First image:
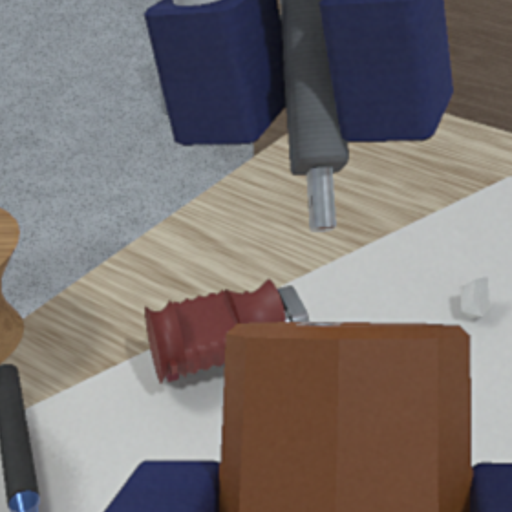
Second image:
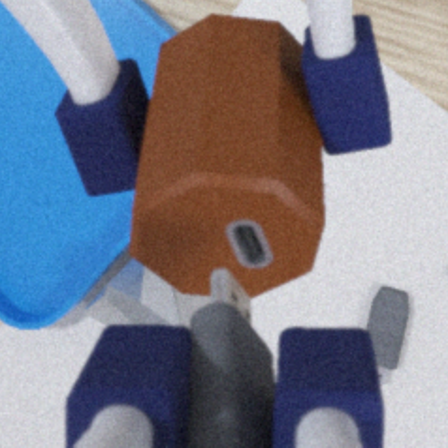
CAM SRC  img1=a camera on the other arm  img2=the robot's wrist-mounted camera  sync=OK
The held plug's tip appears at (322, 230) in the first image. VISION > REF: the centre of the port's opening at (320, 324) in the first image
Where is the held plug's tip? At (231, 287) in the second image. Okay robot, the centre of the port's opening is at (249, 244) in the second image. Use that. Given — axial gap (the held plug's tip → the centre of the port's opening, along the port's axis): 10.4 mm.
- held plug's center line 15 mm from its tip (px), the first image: (314, 101)
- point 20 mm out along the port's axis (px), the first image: (324, 155)
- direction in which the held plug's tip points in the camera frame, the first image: [0.08, 0.98, -0.16]
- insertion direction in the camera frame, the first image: [-0.01, 0.98, -0.21]
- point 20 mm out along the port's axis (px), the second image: (244, 382)
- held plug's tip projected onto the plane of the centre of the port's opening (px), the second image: (235, 220)
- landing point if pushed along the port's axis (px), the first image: (320, 325)
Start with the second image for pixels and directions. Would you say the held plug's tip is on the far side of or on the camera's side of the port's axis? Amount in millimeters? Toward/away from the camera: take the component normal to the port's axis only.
5.1 mm to the camera's side
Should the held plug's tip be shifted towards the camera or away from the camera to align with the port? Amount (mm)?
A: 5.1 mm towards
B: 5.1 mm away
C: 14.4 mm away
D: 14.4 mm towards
B
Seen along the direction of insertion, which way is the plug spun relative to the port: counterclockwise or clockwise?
It's spun counterclockwise.
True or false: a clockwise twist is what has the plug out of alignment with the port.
False
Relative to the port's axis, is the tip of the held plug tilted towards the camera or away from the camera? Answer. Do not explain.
away
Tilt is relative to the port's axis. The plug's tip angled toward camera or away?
away
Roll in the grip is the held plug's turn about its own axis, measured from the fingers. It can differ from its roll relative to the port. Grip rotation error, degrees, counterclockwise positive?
+25°
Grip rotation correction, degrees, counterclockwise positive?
-25°
